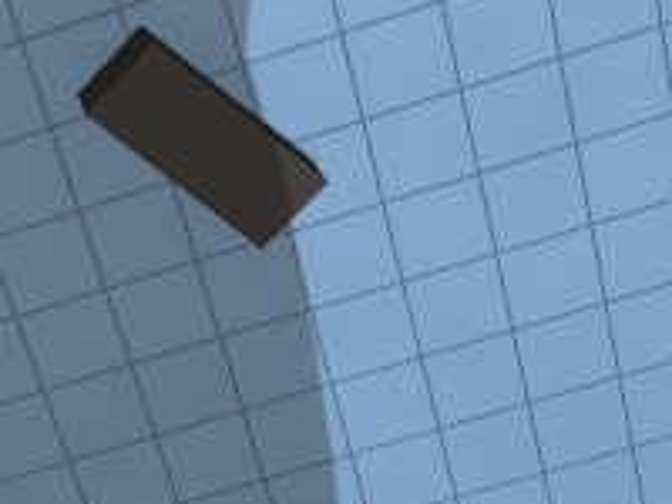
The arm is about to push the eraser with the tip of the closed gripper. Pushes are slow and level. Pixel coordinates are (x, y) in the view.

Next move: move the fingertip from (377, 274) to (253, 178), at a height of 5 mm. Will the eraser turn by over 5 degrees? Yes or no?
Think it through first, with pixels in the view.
In the view, it goes mostly left.
The center of mass is at (201, 138).
The push's line passes through the center of mass.
Pushing left, through the center of mass, slides it with almost no turn.
Answer: No
